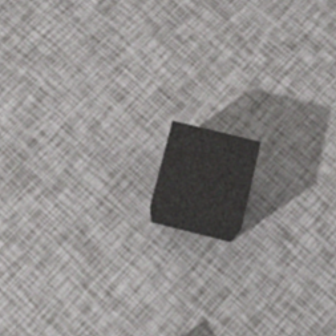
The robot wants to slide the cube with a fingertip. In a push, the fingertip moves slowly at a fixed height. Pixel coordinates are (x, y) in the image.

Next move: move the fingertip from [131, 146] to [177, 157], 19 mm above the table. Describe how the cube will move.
It slides, and turns clockwise by about 20° (seen from above).
